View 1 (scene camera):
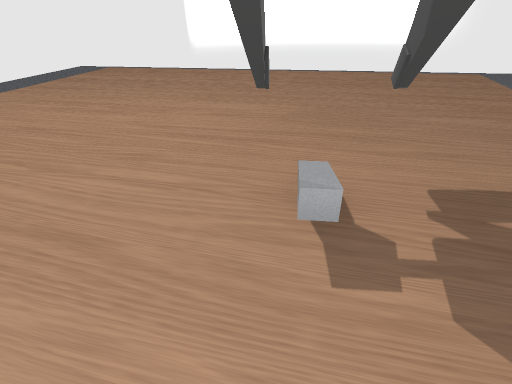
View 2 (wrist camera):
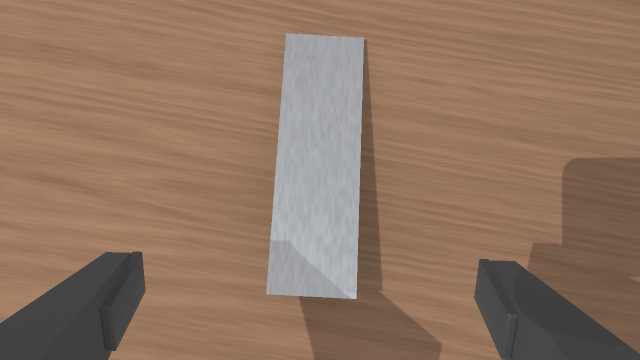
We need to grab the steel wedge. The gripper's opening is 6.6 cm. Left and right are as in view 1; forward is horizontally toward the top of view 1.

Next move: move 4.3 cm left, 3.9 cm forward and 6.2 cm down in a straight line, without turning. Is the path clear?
Yes.
